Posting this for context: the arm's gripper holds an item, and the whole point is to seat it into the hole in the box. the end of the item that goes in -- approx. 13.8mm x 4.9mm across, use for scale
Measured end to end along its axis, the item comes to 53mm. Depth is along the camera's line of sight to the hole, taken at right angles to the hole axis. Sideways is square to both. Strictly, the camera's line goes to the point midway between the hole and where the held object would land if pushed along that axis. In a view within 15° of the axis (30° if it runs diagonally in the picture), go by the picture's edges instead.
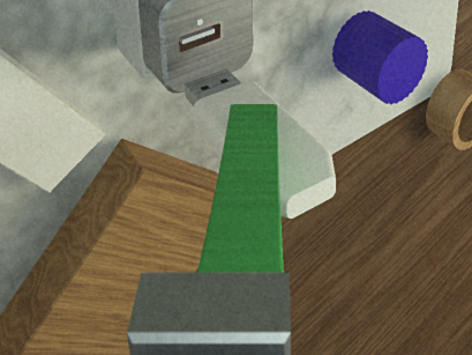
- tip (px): x=206, y=82
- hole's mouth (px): x=200, y=37
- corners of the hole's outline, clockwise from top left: x=178, y=37, x=220, y=22, x=220, y=37, x=179, y=52
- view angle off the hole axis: 40.7°
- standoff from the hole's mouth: 10 mm
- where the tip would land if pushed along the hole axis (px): x=191, y=67

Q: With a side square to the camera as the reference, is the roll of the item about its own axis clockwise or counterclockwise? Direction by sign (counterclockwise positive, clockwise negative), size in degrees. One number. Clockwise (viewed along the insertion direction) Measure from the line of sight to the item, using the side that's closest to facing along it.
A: -31.5

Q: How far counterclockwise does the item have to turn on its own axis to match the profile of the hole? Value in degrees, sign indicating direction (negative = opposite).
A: 0.0

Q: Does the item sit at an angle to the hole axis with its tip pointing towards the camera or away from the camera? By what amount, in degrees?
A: away, 5.0°

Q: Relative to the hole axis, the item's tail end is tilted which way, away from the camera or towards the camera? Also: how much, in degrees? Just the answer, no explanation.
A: towards, 5.0°
